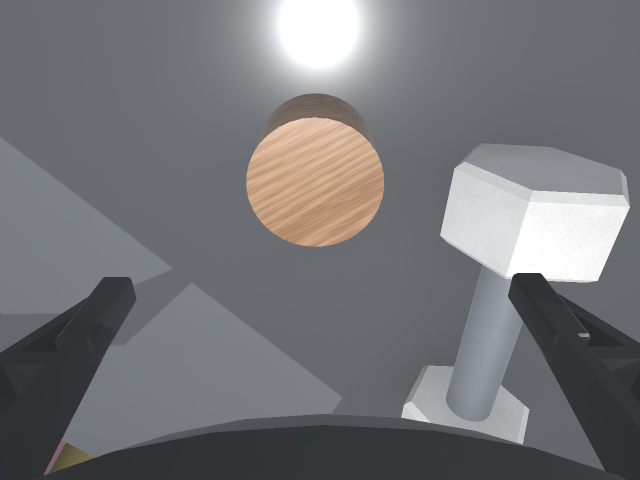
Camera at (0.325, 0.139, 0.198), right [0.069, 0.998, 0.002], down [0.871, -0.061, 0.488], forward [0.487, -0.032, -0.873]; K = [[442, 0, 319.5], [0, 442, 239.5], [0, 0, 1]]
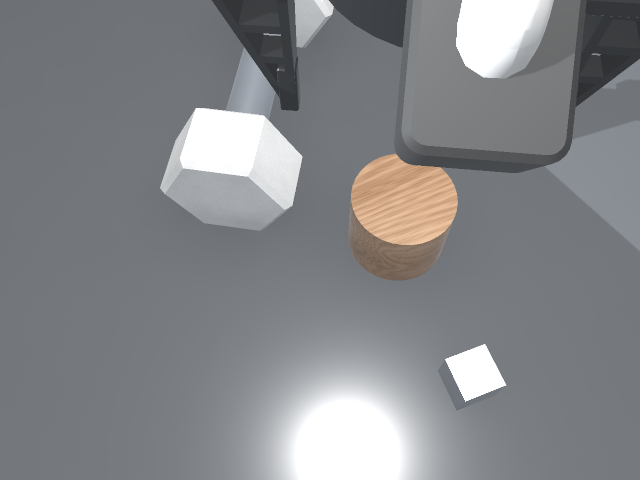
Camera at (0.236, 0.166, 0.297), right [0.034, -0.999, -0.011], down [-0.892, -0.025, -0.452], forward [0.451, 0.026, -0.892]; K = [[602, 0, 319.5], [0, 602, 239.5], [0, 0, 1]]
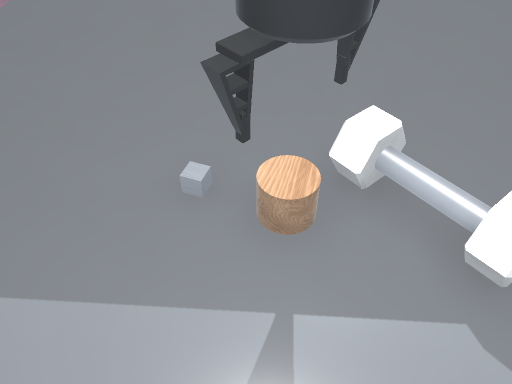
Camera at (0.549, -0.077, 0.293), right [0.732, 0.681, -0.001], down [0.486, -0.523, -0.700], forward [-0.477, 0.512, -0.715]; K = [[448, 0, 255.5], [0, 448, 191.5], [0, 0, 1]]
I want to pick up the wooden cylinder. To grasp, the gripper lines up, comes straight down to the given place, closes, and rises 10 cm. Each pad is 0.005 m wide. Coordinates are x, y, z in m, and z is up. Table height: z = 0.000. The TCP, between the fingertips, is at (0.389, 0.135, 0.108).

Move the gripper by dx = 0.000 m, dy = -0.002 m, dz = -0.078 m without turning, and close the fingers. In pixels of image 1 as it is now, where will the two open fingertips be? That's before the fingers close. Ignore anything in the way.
(200, 175) and (432, 173)

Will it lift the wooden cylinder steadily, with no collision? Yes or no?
Yes

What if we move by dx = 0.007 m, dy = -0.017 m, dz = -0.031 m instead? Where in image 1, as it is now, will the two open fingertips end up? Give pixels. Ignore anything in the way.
(124, 252) and (416, 249)

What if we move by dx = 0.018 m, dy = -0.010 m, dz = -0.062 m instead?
(180, 234) and (418, 232)
